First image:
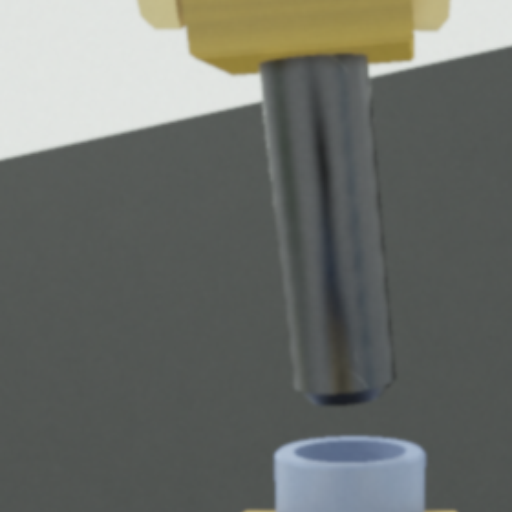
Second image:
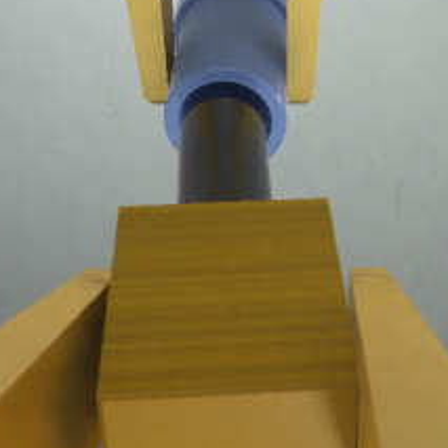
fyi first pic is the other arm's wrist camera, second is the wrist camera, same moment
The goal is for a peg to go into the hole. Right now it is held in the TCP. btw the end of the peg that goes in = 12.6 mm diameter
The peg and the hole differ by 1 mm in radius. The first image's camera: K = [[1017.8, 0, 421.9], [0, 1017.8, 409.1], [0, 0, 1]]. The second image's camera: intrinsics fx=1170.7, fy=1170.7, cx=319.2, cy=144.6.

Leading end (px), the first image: (346,397)
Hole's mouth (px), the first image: (350,450)
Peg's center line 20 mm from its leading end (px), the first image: (330,234)
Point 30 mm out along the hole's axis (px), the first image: (348,212)
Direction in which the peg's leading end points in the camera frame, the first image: [0.08, 0.97, 0.24]
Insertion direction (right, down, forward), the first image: [0.00, 0.99, 0.16]
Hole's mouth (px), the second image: (225,122)
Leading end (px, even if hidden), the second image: (222,129)
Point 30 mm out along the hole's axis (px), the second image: (211,239)
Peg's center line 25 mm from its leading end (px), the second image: (225,219)
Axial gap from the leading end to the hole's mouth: 7 mm
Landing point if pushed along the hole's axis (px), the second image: (225,104)
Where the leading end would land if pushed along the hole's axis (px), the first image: (347,455)
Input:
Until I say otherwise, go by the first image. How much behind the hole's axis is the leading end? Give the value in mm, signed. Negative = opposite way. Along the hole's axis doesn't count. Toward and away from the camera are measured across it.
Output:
-3
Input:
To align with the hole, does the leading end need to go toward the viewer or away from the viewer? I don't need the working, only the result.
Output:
Away
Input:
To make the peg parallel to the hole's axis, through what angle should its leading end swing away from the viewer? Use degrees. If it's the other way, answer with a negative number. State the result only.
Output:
-4
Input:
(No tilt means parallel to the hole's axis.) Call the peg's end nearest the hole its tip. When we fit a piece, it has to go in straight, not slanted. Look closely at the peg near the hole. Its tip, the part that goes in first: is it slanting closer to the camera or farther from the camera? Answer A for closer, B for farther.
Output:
B
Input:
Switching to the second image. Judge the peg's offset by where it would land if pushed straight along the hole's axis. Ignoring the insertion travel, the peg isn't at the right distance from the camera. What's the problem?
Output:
It's too close to the camera.
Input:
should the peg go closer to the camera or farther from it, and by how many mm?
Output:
farther from the camera, 3 mm
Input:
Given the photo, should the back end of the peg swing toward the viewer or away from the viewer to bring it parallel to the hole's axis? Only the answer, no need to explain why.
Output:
Away
